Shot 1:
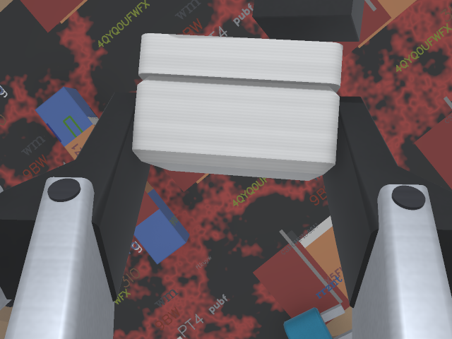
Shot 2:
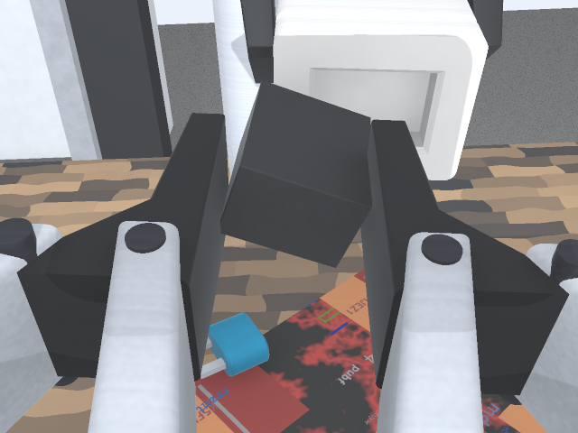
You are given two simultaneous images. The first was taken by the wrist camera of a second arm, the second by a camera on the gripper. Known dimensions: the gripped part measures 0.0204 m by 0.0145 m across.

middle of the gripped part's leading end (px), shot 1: (307, 30)
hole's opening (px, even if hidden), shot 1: (243, 63)
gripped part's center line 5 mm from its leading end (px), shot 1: (310, 7)
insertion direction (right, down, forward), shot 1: [-0.08, 1.00, -0.06]
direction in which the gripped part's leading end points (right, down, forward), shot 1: [-0.14, 0.99, -0.05]
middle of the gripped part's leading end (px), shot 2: (303, 130)
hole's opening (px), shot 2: (372, 113)
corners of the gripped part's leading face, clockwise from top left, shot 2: (261, 79), (370, 116), (340, 175), (240, 143)
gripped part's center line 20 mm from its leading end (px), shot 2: (294, 200)
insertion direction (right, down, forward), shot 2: [0.03, -0.67, 0.74]
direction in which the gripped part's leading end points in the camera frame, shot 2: [0.09, -0.67, 0.74]
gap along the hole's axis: 0.008 m
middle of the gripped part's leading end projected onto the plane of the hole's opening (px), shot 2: (304, 107)
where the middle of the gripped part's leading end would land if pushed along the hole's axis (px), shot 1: (304, 65)
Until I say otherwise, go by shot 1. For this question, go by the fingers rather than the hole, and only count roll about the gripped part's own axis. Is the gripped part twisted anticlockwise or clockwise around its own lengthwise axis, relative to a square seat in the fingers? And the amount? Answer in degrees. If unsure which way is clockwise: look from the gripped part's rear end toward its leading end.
clockwise, 17 deg
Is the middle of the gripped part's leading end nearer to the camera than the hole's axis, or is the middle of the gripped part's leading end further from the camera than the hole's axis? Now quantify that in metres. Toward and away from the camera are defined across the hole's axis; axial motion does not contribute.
nearer, 0.001 m
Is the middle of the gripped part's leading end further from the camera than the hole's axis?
no
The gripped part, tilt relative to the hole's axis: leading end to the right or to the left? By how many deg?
left, 4 deg
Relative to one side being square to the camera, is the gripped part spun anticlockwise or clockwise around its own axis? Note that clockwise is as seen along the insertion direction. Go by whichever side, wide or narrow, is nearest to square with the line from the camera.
clockwise
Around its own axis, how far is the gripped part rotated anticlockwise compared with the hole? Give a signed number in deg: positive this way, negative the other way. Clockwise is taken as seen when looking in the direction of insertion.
-18
